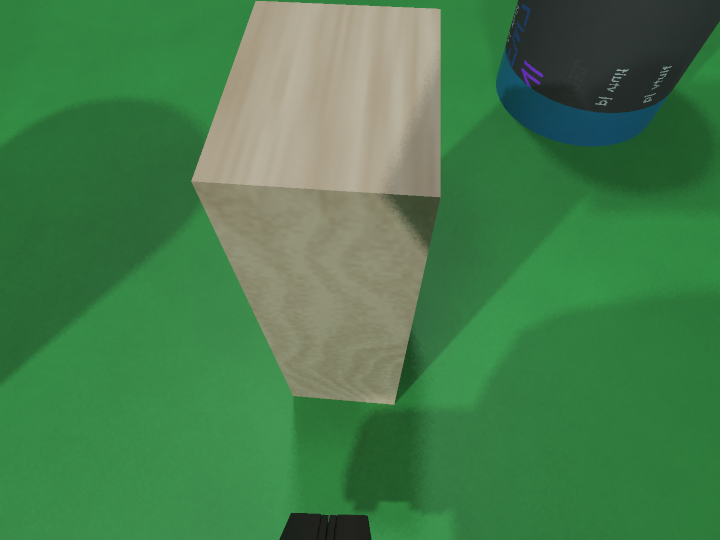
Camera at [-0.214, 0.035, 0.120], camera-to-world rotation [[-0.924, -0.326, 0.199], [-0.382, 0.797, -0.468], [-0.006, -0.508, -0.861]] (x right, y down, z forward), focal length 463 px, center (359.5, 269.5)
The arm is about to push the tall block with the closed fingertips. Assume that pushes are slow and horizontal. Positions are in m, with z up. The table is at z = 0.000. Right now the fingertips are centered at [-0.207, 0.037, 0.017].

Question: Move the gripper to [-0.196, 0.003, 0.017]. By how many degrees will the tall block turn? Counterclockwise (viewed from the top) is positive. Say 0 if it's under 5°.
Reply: 0

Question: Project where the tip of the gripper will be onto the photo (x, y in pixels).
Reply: [346, 363]

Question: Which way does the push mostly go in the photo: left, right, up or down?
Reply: up

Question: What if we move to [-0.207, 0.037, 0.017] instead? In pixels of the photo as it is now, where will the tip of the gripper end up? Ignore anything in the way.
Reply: [328, 538]

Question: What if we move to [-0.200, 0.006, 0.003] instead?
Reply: [355, 397]
